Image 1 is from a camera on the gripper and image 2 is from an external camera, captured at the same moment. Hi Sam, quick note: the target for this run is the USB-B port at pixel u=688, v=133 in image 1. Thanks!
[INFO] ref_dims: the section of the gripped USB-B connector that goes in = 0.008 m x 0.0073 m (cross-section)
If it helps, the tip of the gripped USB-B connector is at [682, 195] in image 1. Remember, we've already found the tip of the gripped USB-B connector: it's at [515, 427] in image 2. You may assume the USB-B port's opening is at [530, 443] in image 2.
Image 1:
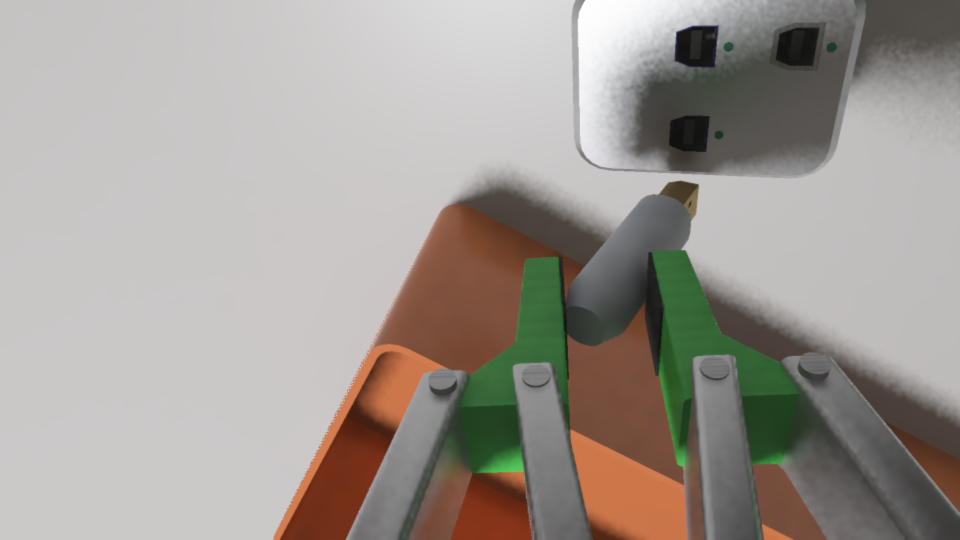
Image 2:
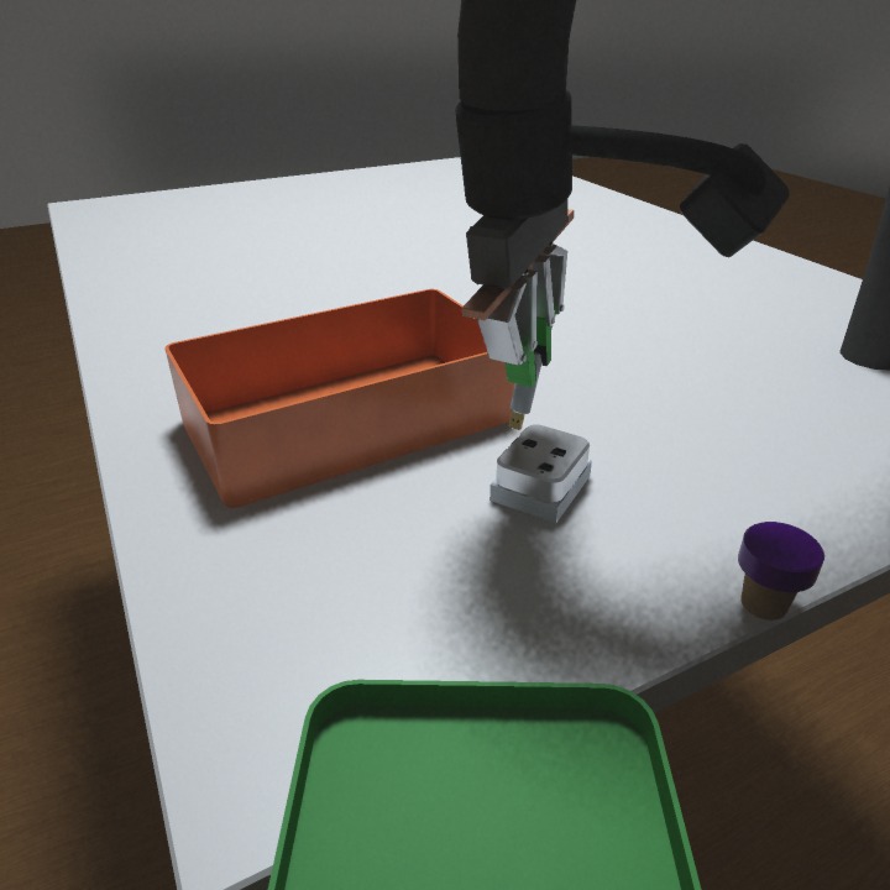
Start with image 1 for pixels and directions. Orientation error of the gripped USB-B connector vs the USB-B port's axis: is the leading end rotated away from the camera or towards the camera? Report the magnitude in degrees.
2° away
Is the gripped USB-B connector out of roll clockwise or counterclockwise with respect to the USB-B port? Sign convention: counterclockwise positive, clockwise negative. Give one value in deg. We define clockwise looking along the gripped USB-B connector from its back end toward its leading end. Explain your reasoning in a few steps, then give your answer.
Across its leading end, its midline runs from [667, 192] to [698, 198]
Matched to the USB-B port, that would run from [667, 192] to [698, 198]
So it's rolled about 0°
So: 0
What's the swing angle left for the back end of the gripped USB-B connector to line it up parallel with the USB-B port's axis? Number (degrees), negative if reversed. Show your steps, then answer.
Leading end at [682, 195]
50 mm back along its center line: [589, 318]
If it were straight, that would be at [671, 343]
The difference has a component of 83.8 px left
At about 5.42 px/mm, that's 83.8 / 5.42 = 15.5 mm
Its back end leans asin(15.5 / 50) = 18° that way, so its leading end points right
So: -18
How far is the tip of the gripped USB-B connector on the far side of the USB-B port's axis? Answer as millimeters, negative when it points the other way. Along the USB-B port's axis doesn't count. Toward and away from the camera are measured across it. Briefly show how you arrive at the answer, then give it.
Image 1: leading end at [682, 195], USB-B port at [688, 133]
Image 2: leading end at [515, 427], USB-B port at [530, 443]
Let g be the gap along the axis, d the offset away from image 1's camera, and s the offset to the right in image 1
s ≈ -0.3 mm
In image 1 it looks 14.3 mm out along the axis: 0.48 g + 0.88 d = 14.3
In image 2 it looks 9.9 mm out along the axis: 0.84 g + 0.21 d - 0.5 s = 9.9
Solving: g = 8.7 mm, d = 11.5 mm
So: +11.5
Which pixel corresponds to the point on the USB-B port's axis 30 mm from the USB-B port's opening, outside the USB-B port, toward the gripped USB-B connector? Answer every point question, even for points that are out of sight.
[683, 205]
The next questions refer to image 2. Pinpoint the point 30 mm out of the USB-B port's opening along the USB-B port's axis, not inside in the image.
[533, 405]
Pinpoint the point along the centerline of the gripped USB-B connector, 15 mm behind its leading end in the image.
[520, 406]
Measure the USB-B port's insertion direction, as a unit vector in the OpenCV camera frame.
[0.00, 0.83, 0.55]
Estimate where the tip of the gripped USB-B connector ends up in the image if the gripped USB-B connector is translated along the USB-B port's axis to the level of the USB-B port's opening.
[515, 438]
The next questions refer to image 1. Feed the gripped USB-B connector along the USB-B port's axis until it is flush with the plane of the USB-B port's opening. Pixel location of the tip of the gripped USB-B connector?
[684, 175]
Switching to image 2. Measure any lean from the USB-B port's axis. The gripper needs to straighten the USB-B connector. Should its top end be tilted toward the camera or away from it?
toward
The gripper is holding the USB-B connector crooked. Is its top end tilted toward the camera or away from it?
away
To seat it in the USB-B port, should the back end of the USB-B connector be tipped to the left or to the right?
left
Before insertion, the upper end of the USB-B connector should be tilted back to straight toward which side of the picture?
Left
